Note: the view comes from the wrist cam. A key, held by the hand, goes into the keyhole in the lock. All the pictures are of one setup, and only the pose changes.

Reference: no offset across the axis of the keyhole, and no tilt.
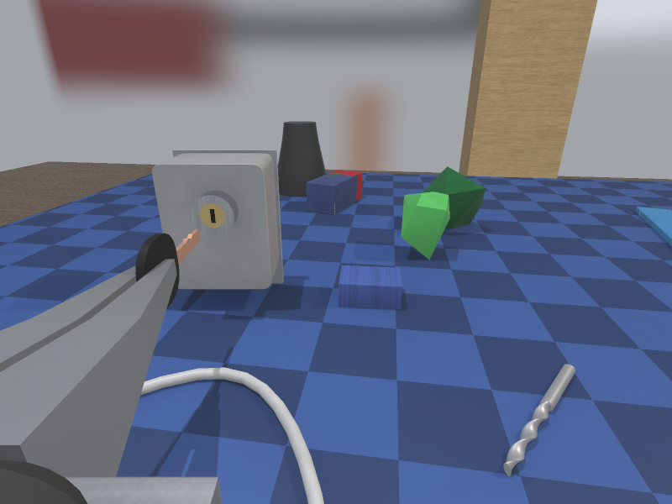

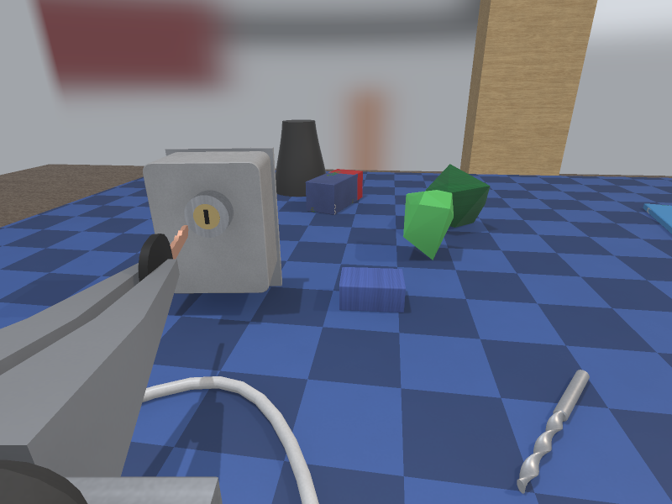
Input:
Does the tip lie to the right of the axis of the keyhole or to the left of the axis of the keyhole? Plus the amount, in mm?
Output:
4.6 mm left
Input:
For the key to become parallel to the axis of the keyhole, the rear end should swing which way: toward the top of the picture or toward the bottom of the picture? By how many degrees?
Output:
3 degrees up
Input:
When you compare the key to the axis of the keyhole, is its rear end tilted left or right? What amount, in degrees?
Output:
6 degrees right
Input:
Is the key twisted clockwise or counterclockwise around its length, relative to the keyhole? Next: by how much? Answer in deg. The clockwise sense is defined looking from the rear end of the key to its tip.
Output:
1 degree clockwise
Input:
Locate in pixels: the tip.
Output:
(186, 227)
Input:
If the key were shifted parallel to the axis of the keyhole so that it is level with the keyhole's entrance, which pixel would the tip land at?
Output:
(197, 216)
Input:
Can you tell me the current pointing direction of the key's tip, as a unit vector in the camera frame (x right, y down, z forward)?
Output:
[-0.11, -0.44, 0.89]
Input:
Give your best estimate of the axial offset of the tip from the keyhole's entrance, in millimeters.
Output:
15.5
